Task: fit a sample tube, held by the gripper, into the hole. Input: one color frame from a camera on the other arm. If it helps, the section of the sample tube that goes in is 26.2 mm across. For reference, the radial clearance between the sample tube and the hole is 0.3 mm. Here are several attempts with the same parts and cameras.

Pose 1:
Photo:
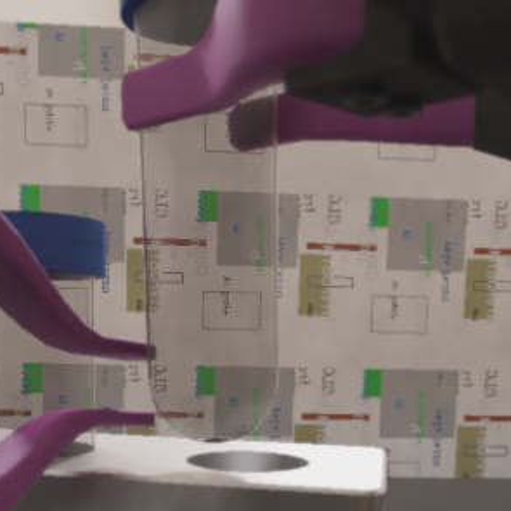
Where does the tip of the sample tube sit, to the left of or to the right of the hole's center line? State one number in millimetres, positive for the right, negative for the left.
-7
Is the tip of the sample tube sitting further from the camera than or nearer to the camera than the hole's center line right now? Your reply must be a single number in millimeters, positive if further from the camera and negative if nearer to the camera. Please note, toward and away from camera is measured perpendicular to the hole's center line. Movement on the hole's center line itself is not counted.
-7
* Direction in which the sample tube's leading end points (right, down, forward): [0.02, 0.98, 0.17]

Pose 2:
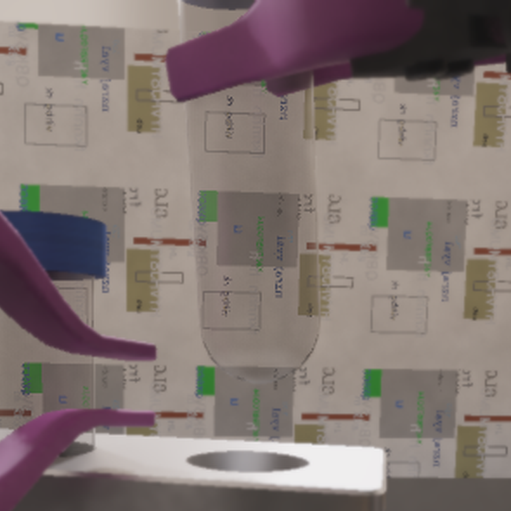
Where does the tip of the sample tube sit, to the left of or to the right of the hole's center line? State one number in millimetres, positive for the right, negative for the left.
3
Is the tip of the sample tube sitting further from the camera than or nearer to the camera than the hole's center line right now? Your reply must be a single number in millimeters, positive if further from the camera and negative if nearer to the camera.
4
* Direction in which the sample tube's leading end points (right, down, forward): [0.05, 0.98, 0.19]

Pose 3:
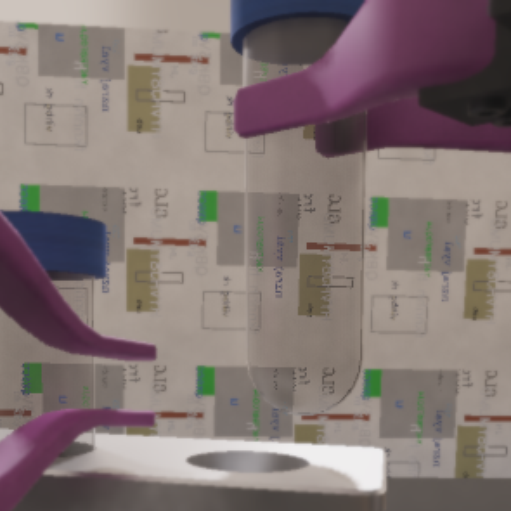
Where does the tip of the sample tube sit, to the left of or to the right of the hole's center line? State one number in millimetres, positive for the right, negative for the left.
12
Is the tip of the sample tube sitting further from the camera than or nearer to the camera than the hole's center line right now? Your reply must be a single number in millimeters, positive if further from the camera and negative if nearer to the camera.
12
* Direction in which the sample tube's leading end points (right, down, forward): [0.01, 0.99, 0.16]

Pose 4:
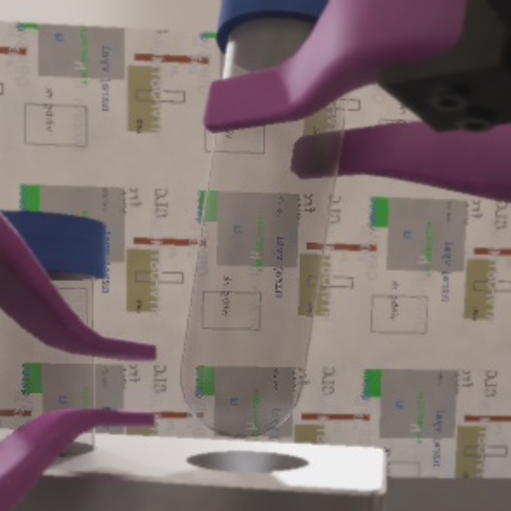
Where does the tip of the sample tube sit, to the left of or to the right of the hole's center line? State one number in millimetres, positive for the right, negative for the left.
-3
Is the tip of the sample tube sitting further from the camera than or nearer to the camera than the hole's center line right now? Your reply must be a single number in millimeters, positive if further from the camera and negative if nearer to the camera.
-3
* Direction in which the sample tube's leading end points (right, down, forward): [-0.15, 0.99, 0.06]

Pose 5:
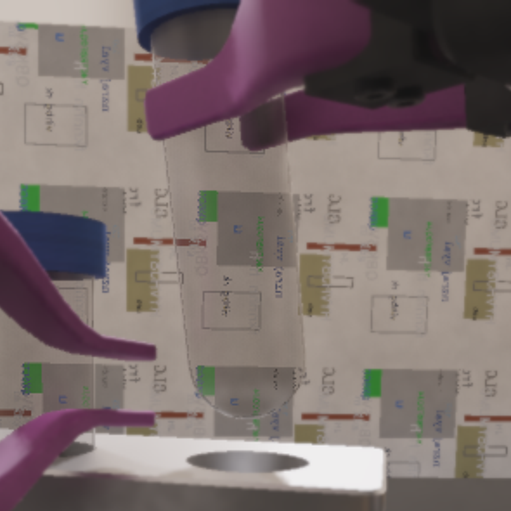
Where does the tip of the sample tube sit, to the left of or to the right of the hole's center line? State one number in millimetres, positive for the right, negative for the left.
1
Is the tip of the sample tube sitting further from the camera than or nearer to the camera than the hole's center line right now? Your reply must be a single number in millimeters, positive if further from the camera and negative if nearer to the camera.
7
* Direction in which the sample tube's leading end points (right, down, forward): [0.10, 0.98, 0.17]

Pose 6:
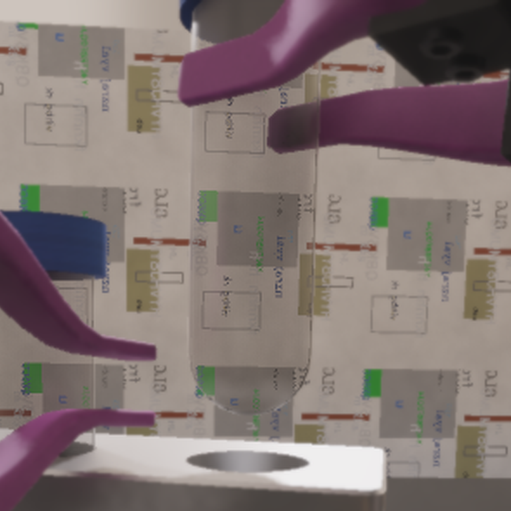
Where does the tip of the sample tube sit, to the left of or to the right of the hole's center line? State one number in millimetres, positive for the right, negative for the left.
0
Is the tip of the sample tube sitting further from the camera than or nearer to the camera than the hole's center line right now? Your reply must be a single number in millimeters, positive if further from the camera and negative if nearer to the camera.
0
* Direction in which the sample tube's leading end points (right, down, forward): [-0.02, 0.99, 0.11]

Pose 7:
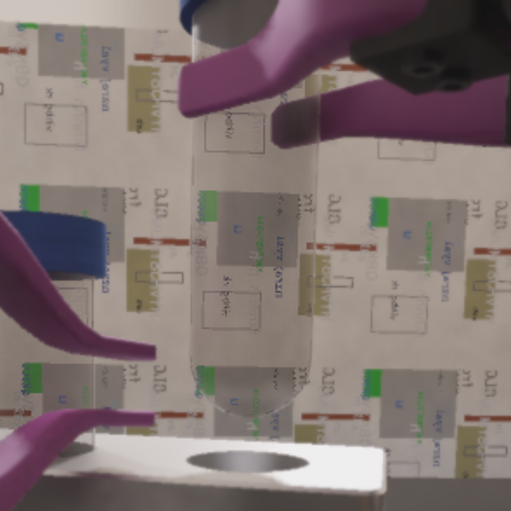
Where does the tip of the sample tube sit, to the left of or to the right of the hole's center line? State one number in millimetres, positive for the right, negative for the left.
0
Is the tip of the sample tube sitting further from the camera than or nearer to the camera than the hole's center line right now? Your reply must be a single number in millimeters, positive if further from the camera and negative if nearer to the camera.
0
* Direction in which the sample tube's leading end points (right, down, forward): [-0.02, 0.99, 0.11]

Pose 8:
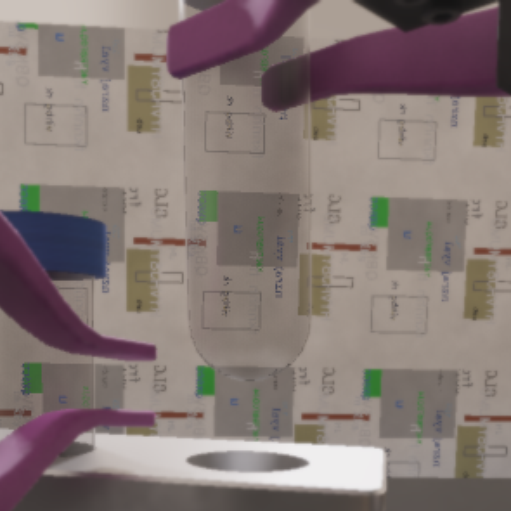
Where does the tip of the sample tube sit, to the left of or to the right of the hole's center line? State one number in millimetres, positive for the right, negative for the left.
0
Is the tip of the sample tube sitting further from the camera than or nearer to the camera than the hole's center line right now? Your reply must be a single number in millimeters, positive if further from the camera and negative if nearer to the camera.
0
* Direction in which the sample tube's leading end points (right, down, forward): [0.02, 0.99, 0.11]
